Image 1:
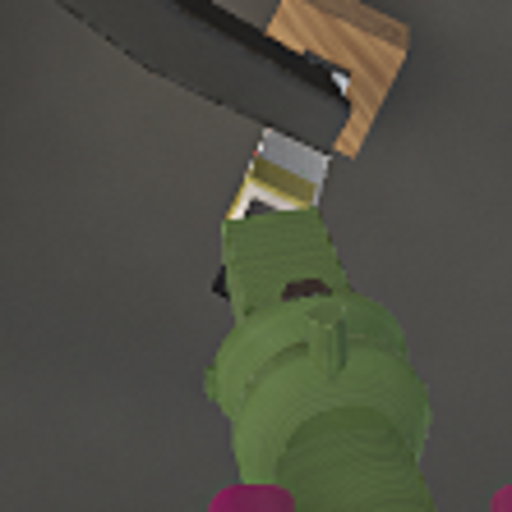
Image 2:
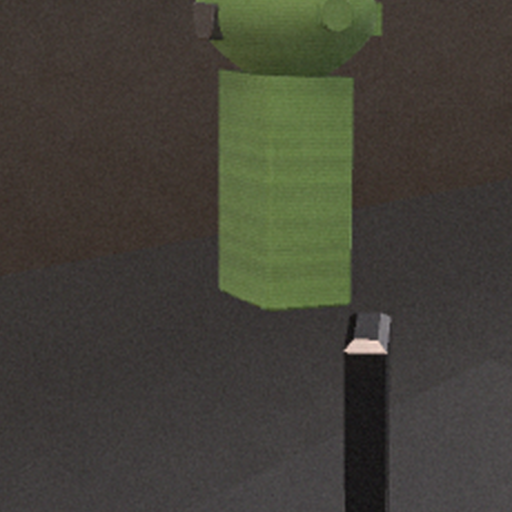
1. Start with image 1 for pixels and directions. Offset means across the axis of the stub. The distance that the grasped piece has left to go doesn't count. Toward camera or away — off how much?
8 mm toward the camera.
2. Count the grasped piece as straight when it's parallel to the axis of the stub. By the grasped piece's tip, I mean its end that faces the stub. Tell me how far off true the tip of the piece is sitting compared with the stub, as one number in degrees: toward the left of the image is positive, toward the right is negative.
17°
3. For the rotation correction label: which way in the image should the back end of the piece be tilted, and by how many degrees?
Left, 17°
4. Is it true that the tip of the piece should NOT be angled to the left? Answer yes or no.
yes
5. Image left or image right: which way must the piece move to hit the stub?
Image left
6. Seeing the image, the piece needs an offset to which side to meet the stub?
The left
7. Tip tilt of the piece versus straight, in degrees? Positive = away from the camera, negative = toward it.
-2°
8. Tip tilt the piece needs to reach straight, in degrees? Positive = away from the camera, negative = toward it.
+2°
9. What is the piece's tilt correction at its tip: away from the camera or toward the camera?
The tip needs 2° away from the camera.
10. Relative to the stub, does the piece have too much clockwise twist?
No.
